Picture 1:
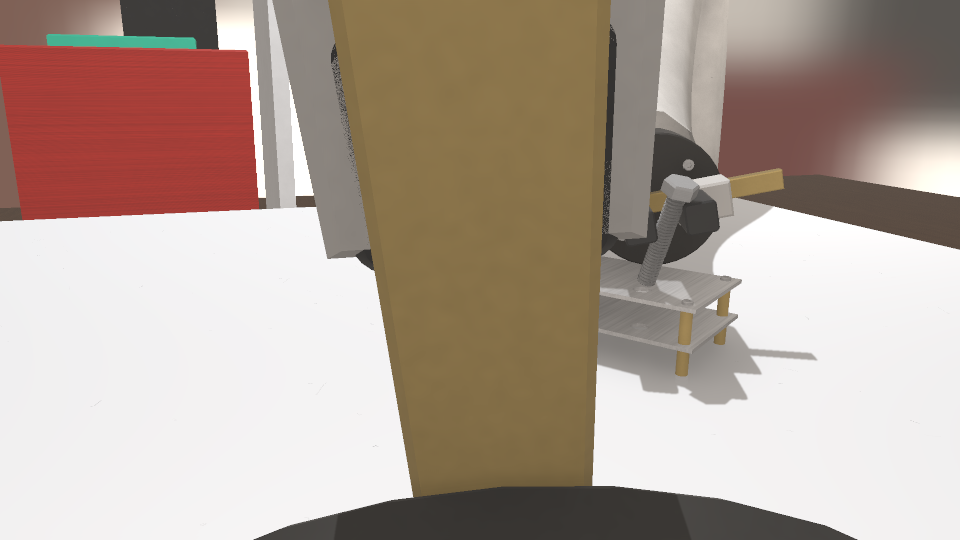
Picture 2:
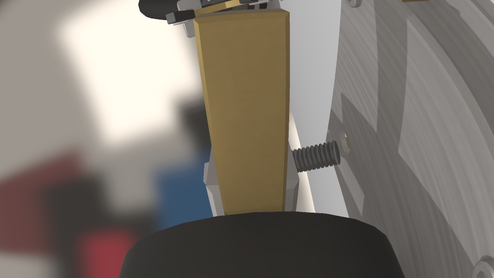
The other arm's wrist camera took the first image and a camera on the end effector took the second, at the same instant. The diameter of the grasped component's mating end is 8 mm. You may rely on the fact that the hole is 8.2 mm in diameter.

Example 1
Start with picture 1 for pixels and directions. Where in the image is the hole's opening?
(642, 289)

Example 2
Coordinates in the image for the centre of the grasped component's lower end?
(645, 281)

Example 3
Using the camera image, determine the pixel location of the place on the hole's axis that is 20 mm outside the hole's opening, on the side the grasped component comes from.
(645, 243)

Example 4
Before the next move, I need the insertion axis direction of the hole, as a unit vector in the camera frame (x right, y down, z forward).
[-0.01, 0.97, 0.25]

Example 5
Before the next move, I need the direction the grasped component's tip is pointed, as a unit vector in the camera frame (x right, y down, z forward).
[-0.17, 0.81, 0.55]

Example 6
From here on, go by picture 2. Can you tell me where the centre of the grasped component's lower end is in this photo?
(337, 152)

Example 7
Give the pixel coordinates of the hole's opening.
(344, 142)

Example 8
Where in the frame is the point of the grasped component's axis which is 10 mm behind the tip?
(307, 158)

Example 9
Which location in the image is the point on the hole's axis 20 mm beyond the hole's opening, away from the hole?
(283, 158)

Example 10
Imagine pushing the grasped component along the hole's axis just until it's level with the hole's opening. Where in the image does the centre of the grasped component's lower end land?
(347, 149)

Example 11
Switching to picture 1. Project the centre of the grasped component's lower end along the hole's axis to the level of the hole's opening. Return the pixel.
(645, 288)

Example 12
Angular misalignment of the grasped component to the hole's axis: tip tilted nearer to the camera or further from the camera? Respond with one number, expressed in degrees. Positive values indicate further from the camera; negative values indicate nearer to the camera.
17

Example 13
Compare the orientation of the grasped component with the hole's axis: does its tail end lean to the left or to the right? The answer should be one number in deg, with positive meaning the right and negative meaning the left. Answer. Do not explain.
13

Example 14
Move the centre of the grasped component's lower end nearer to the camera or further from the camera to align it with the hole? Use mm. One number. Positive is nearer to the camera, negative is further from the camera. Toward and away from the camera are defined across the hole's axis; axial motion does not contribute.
2.1

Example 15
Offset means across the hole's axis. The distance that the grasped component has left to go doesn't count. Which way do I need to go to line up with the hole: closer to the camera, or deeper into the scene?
Closer to the camera.

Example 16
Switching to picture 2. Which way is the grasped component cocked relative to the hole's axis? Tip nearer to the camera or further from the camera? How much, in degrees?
Nearer, 21°
